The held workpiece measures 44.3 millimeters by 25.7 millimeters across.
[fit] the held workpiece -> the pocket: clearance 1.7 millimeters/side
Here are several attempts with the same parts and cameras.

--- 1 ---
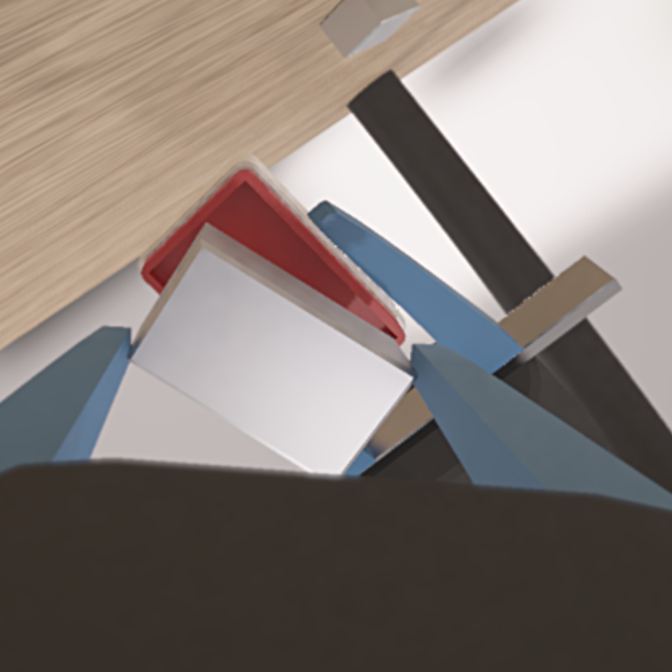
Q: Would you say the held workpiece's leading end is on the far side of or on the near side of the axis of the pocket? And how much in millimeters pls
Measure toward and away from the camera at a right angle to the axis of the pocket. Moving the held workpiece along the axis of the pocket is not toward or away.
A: Far side, 2 mm
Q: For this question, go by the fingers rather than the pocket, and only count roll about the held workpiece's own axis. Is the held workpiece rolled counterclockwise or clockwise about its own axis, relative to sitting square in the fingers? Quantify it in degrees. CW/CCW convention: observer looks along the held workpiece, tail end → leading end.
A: Clockwise, 30°

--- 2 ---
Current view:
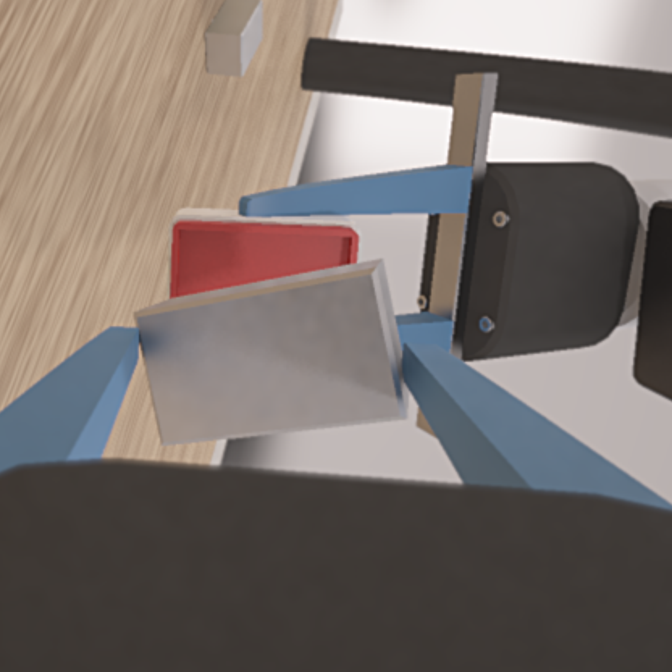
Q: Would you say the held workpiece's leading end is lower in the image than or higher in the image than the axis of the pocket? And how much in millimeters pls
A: Higher, 1 mm
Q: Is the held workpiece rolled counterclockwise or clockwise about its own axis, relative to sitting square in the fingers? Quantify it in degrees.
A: Counterclockwise, 15°

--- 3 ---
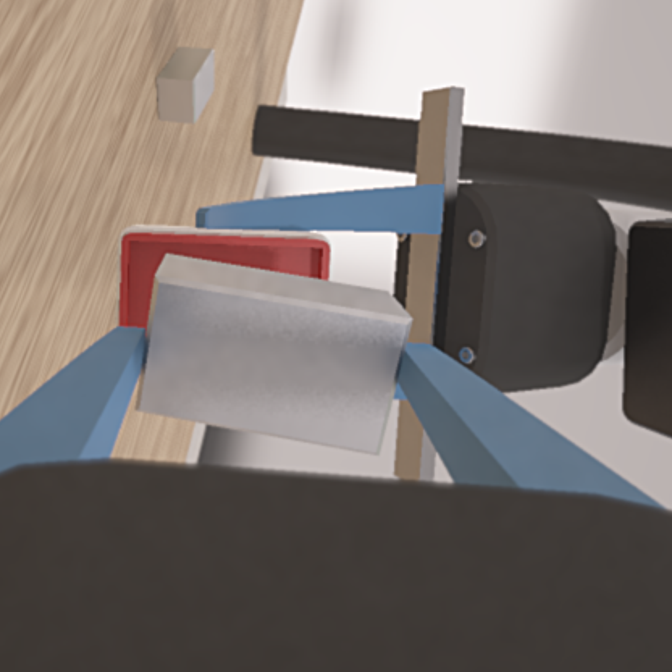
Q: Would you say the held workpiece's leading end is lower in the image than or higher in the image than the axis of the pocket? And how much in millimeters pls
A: Lower, 2 mm
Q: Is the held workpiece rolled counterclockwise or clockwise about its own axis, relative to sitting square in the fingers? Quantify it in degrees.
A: Clockwise, 7°

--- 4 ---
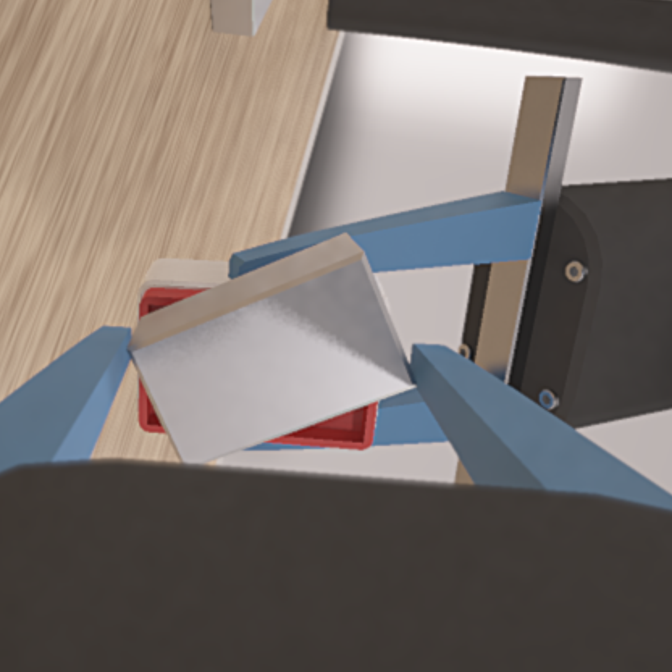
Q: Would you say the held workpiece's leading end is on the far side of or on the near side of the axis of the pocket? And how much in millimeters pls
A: Near side, 11 mm
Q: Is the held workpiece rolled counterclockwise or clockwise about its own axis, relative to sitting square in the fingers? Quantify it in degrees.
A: Counterclockwise, 26°

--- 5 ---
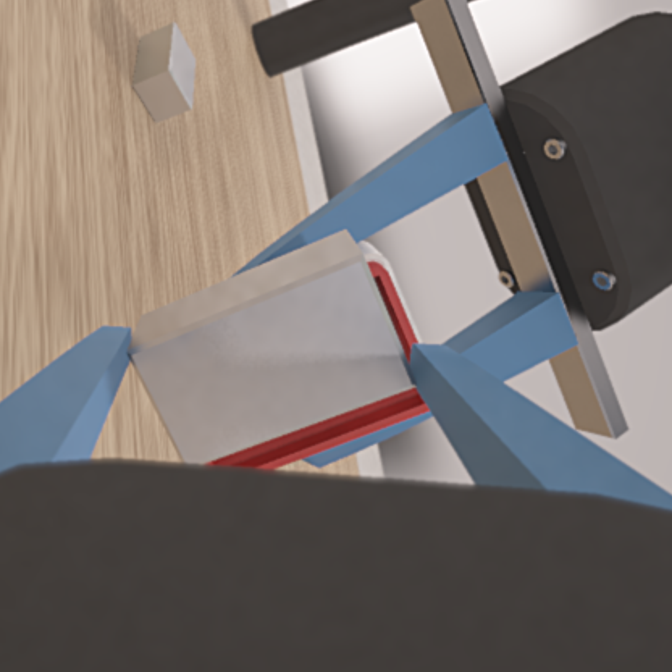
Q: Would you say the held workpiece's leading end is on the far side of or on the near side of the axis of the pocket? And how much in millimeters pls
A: Near side, 13 mm
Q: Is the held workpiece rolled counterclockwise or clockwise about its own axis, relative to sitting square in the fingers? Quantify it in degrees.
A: Counterclockwise, 27°

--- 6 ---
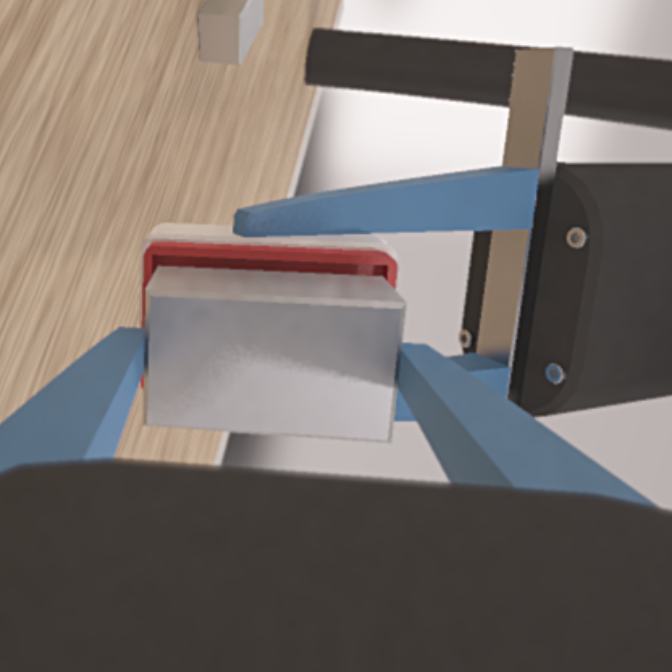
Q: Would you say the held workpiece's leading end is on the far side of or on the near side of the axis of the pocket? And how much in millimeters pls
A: 0 mm
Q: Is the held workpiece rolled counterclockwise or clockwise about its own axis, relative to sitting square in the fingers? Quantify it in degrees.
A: 0°

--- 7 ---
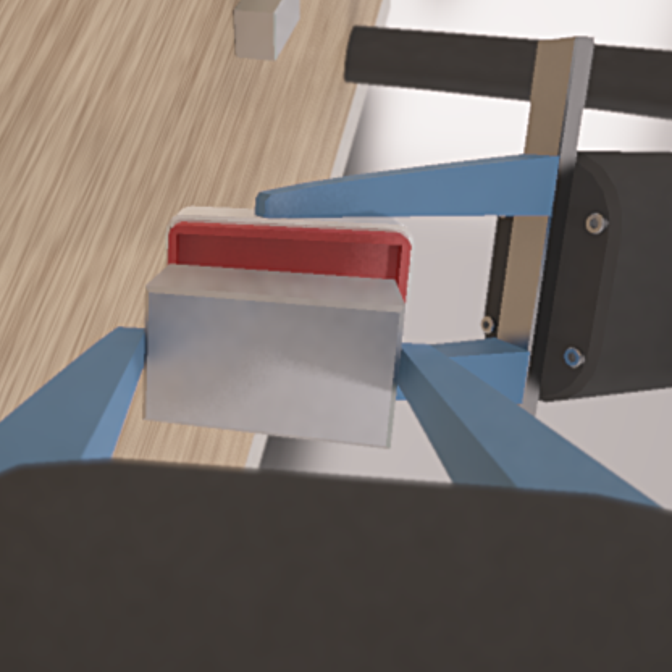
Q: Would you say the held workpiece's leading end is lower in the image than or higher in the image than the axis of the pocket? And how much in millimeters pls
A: Lower, 3 mm
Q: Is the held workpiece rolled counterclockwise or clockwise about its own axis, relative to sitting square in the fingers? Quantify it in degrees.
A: 0°

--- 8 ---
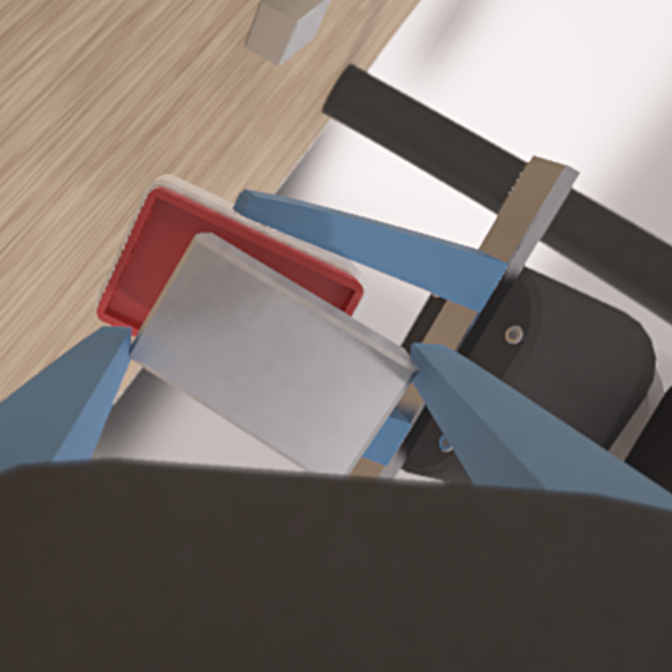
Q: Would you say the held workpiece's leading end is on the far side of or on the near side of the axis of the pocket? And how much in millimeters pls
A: Far side, 6 mm
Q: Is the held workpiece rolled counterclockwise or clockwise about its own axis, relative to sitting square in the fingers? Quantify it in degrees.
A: Clockwise, 28°
